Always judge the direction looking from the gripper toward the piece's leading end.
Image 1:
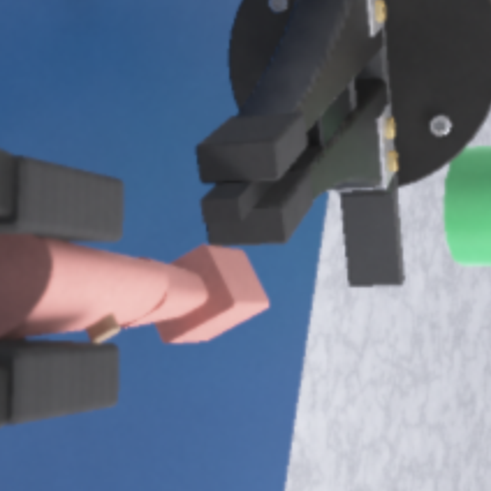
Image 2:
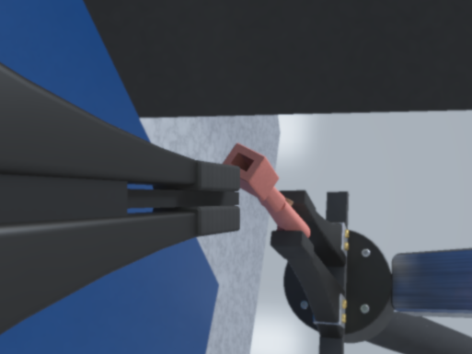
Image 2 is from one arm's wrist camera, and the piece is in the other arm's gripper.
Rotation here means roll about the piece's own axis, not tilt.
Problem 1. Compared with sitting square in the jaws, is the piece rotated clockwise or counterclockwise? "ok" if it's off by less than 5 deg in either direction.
Counterclockwise

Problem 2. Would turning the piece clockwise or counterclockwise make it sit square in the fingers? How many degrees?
Clockwise, 29 deg

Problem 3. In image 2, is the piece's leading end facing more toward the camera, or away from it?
Toward
